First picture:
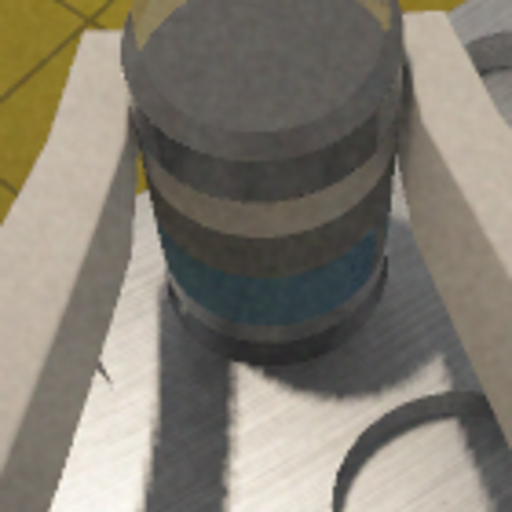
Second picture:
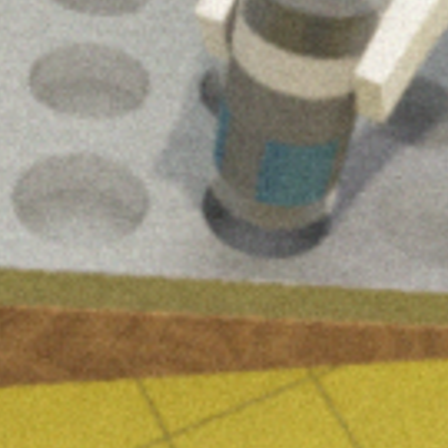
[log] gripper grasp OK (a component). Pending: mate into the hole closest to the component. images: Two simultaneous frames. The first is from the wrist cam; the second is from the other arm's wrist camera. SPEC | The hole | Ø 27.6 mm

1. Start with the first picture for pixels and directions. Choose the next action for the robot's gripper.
It's lined up and straight, so slide it straight in.
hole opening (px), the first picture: (276, 269)
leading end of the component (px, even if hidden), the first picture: (275, 251)
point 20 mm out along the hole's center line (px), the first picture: (273, 208)
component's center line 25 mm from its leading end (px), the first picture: (270, 169)
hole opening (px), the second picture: (266, 211)
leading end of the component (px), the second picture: (271, 190)
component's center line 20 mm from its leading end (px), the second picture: (287, 117)
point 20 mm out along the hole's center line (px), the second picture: (281, 141)
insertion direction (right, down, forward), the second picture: [-0.20, 0.71, 0.67]
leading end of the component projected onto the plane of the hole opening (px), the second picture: (266, 211)
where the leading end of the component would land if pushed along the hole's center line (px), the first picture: (276, 269)
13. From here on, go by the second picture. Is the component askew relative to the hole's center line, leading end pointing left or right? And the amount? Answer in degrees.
0°
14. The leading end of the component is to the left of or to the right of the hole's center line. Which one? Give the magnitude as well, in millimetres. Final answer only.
0 mm
